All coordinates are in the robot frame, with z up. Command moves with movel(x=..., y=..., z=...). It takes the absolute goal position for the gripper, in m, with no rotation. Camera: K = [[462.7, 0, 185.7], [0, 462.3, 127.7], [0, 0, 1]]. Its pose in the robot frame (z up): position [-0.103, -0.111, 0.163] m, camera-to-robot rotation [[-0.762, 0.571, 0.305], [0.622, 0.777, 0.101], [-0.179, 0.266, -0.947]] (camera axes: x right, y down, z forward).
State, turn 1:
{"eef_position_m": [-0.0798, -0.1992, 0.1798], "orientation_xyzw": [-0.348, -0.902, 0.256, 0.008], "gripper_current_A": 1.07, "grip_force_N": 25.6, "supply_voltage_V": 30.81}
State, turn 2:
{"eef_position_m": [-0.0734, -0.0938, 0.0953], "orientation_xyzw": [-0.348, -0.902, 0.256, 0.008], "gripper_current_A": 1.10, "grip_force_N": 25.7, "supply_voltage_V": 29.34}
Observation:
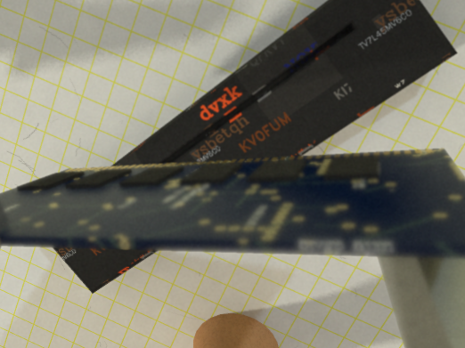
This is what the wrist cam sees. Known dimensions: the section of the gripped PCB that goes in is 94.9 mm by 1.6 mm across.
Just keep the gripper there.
movel(x=-0.0734, y=-0.0938, z=0.0953)
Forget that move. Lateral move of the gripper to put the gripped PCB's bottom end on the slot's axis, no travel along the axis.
movel(x=-0.0704, y=-0.0984, z=0.0953)
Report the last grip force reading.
25.7 N
